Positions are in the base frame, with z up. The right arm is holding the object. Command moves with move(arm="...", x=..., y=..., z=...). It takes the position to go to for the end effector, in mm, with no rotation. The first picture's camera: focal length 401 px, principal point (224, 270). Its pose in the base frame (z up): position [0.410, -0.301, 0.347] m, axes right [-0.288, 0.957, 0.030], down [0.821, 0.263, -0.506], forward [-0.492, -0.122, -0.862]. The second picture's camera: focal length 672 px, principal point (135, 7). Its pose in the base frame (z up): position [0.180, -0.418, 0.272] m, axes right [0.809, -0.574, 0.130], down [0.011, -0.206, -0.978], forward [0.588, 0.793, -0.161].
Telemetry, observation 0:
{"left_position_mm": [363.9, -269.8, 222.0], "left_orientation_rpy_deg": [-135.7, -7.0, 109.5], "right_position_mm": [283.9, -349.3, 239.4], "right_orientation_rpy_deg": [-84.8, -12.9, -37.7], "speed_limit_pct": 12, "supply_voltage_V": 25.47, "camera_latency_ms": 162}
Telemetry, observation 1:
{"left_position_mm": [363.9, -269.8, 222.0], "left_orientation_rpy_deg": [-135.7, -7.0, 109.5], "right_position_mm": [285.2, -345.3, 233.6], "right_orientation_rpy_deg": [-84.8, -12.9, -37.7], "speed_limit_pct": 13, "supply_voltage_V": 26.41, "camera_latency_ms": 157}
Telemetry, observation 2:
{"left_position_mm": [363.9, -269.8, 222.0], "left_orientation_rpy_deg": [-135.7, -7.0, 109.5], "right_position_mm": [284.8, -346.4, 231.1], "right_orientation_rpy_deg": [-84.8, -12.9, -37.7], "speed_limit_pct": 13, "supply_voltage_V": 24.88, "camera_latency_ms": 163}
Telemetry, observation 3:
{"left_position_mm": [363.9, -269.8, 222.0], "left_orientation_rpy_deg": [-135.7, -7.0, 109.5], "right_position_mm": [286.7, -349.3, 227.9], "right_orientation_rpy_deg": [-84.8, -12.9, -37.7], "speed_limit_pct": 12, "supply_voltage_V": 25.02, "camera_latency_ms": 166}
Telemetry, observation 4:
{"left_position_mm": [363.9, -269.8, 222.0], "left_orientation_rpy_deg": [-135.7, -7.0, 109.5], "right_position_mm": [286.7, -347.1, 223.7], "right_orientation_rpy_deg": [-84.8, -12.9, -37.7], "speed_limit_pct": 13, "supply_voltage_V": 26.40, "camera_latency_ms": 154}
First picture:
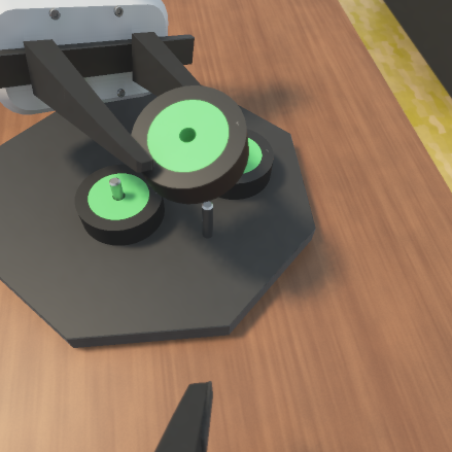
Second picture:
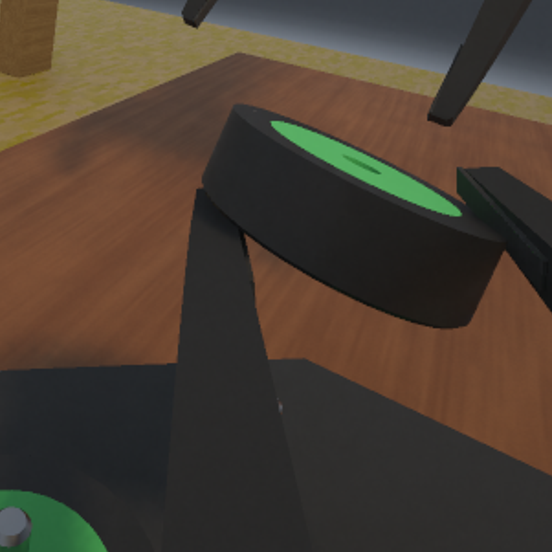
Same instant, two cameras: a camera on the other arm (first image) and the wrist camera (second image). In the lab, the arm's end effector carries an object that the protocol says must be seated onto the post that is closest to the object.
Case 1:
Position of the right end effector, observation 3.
[286.7, -349.3, 227.9]

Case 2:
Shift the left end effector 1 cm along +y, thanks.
move(arm="left", x=363.9, y=-259.8, z=222.0)

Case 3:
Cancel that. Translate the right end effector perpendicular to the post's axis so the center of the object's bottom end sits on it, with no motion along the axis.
move(arm="right", x=284.6, y=-342.0, z=223.7)
